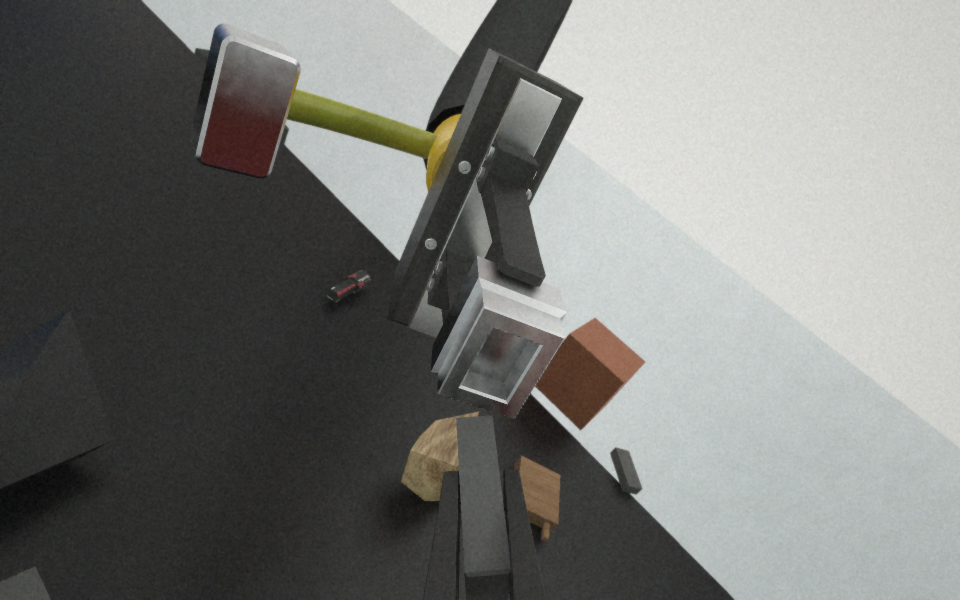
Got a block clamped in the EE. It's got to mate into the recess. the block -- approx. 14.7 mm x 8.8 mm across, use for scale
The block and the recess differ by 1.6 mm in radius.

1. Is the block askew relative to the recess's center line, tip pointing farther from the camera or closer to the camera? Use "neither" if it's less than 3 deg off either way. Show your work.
If it were straight, the block would be seen about 43° from end-on
It's seen about 50° from end-on
Its rear end leans 50 - 43 = 7° farther from the camera, so its tip points closer to the camera
Answer: Closer

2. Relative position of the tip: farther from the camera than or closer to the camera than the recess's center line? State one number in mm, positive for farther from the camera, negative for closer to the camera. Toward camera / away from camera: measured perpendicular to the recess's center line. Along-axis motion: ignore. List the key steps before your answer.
Tip at (474, 434), recess at (500, 366)
Gap along the axis ≈ 1.1 mm
Pushed straight in, it lands at (474, 431)
Its miss has a component of 62.8 px farther from the camera
Scale that way ≈ 3.22 px/mm
Offset = 62.8 / 3.22 = 19.5 mm
Answer: 19.5

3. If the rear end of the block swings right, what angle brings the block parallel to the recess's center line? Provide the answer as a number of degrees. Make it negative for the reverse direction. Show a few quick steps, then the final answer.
Tip at (474, 434)
30 mm back along its center line: (484, 547)
If it were straight, that would be at (478, 537)
The difference has a component of 4.6 px right
At about 4.86 px/mm, that's 4.6 / 4.86 = 0.9 mm
Its rear end leans asin(0.9 / 30) = 2° that way, so its tip points left
Answer: -2

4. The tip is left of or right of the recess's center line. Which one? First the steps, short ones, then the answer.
Tip at (474, 434), recess at (500, 366)
Gap along the axis ≈ 1.1 mm
Pushed straight in, it lands at (474, 431)
Its miss has a component of 30.2 px left
Scale that way ≈ 4.11 px/mm
Offset = 30.2 / 4.11 = 7.3 mm
Answer: Left

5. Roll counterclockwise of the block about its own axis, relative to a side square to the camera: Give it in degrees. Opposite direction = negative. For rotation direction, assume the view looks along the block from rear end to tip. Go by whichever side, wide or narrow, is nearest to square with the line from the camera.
-2

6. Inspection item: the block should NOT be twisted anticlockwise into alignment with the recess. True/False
True

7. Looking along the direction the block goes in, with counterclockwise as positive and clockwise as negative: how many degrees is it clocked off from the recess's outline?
26°

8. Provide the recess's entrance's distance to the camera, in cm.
13.3 cm

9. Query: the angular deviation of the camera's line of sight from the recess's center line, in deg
36
